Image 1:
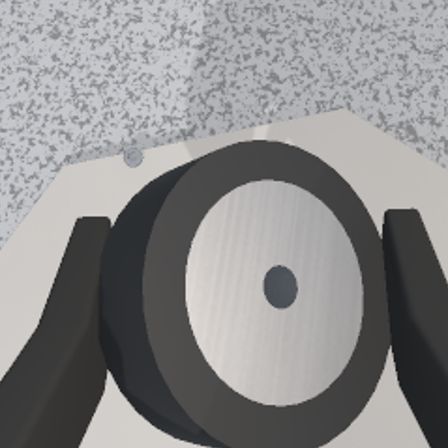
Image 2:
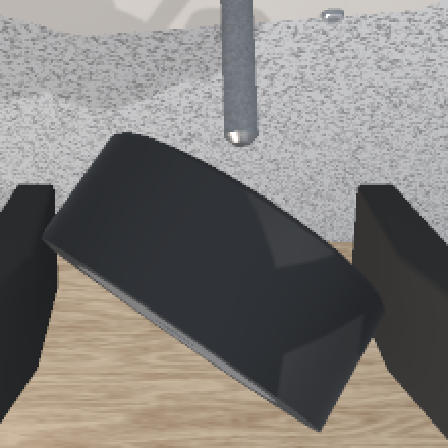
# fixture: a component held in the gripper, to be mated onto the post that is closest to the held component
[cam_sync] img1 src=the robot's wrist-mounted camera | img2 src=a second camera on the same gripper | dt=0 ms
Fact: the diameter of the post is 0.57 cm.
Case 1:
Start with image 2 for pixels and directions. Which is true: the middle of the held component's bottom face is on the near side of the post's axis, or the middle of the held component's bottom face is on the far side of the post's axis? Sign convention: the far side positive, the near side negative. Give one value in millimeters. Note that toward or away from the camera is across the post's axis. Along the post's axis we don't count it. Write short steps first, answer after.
Leading end at [242, 223], post at [241, 143]
Gap along the axis ≈ 13.5 mm
Pushed straight on, it lands at [239, 141]
Its miss has a component of 2.3 px to the near side
Scale that way ≈ 1.68 px/mm
Offset = 2.3 / 1.68 = 1.4 mm
Final answer: -1.4
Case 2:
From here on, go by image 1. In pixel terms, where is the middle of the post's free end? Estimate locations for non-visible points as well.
[220, 290]
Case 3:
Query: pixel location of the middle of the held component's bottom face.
[219, 295]
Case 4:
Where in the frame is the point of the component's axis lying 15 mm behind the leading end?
[264, 289]
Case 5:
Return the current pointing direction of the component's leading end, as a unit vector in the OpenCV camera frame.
[-0.53, 0.32, 0.78]
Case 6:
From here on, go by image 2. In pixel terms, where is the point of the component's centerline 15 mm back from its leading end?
[191, 305]
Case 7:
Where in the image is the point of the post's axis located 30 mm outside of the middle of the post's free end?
[248, 333]
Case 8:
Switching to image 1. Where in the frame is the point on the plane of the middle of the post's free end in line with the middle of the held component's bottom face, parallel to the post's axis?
[223, 297]
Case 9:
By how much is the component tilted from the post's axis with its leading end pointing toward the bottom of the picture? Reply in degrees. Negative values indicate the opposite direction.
2
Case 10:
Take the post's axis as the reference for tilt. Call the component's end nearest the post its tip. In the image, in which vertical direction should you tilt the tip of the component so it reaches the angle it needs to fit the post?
Up
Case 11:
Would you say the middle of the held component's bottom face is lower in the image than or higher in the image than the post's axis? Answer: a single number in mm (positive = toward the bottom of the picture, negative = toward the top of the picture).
1.3
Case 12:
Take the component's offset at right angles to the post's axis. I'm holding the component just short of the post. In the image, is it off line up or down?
down
